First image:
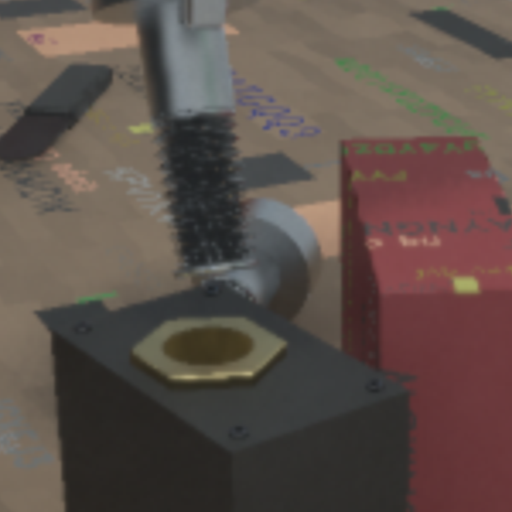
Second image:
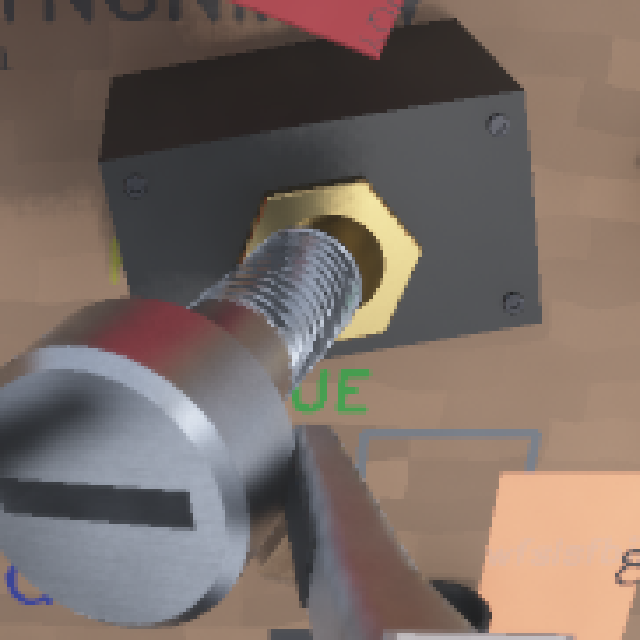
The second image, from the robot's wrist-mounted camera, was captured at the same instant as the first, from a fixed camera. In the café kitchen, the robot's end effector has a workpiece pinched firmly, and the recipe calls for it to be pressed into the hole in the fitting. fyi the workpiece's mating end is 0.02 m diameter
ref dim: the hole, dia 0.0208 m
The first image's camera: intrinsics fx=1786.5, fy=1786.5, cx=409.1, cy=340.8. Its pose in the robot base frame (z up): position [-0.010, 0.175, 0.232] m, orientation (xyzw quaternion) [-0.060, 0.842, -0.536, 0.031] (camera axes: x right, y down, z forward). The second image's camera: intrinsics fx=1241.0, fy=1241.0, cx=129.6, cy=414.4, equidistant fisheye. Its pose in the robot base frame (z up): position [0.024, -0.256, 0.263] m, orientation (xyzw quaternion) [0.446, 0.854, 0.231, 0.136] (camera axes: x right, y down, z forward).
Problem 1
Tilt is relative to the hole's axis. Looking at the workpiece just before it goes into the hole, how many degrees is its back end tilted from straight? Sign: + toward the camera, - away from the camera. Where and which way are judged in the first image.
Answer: -24°
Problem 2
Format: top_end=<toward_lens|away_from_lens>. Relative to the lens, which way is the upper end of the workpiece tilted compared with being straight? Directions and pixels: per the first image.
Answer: top_end=away_from_lens
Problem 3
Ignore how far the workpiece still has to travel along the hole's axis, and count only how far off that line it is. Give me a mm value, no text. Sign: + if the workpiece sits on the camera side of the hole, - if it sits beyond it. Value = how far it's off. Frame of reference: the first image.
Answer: -6.5
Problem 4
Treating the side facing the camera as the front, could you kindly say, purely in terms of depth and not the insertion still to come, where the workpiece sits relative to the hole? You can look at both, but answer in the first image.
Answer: Behind it
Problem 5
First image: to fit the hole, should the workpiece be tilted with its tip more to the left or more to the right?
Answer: left
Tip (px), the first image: [215, 272]
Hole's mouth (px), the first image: [208, 345]
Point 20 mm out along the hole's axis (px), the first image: [205, 263]
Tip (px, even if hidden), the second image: [308, 280]
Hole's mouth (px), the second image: [327, 267]
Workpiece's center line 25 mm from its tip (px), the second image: [254, 335]
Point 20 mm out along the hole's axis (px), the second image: [341, 317]
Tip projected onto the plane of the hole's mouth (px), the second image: [299, 245]
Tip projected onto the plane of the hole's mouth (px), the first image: [217, 333]
